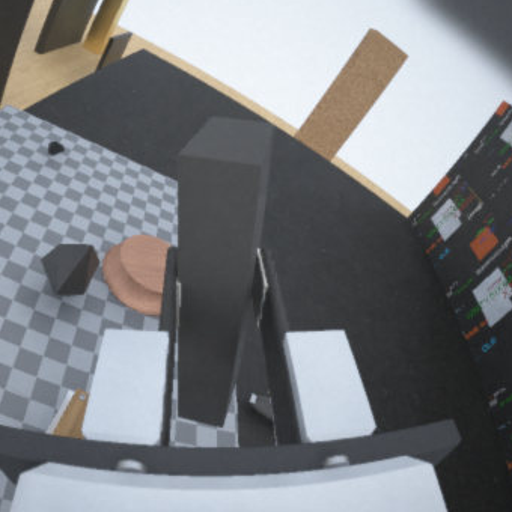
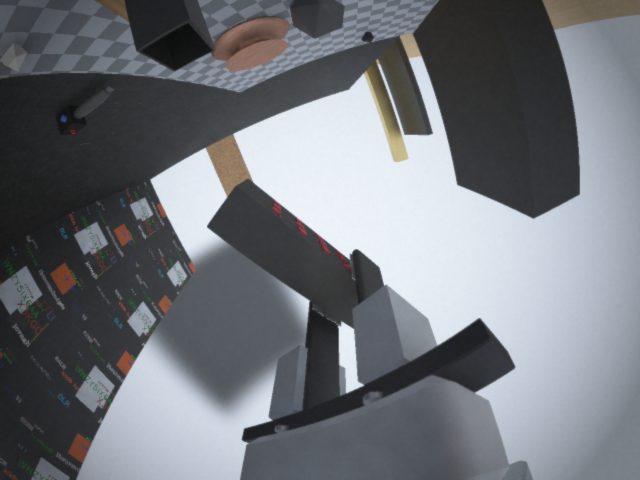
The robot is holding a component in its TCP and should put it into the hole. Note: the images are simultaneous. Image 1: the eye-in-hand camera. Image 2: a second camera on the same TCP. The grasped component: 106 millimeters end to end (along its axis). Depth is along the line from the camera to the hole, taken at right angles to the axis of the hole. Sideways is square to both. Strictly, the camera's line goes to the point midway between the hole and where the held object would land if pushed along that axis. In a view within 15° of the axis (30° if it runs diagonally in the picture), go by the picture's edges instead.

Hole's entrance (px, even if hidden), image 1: (140, 433)
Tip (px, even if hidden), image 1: (210, 392)
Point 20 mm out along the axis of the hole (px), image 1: (155, 422)
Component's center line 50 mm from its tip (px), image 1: (219, 306)
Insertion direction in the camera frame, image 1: [-0.46, 0.71, 0.53]
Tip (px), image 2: (229, 199)
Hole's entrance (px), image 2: (180, 49)
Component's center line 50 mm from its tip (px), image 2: (324, 271)
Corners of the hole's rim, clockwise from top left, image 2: (140, 51), (188, 22), (213, 50), (175, 70)
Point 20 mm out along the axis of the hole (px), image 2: (194, 89)
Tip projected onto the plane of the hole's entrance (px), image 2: (171, 52)
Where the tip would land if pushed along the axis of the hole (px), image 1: (144, 438)

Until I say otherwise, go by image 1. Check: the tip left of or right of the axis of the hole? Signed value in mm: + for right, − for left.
+3.0

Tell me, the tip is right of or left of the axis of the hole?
Right

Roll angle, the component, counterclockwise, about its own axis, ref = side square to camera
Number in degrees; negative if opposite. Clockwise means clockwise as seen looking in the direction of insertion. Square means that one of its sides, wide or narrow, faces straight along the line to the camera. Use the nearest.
-9

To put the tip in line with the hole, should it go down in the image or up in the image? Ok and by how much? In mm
Up, 2.7 mm

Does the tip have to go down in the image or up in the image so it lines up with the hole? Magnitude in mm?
Up, 2.7 mm

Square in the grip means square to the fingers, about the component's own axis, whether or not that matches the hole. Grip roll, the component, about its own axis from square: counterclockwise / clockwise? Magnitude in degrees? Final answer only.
Clockwise, 16°

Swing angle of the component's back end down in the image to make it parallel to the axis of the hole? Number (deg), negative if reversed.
+7

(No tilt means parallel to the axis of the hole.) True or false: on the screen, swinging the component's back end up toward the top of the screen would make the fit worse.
True

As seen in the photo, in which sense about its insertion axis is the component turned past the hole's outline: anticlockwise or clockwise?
clockwise

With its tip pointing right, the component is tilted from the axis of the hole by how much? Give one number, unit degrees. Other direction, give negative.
+27

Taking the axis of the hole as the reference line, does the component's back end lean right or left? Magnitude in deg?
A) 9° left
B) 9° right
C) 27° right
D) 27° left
D
